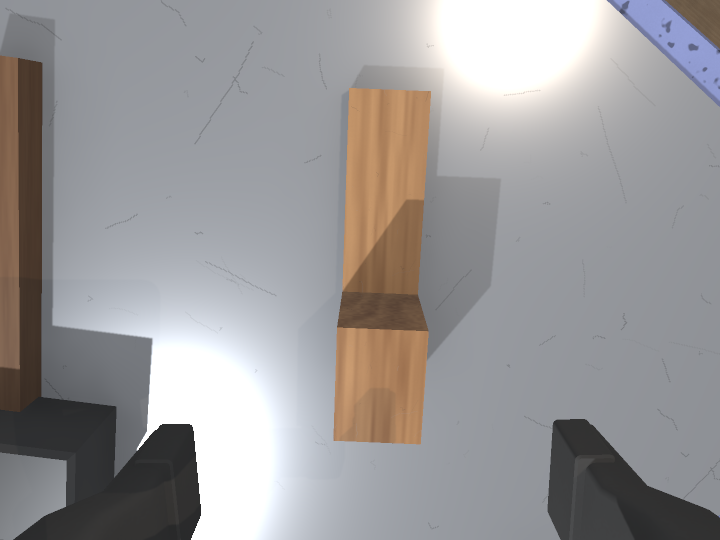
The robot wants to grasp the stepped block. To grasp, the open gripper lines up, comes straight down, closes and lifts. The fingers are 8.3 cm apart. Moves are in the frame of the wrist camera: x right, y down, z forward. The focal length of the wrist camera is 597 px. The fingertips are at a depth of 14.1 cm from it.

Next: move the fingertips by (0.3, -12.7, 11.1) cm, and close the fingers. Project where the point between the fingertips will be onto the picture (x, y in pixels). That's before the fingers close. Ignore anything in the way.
(375, 80)

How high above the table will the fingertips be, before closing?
5.4 cm

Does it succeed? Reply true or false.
false
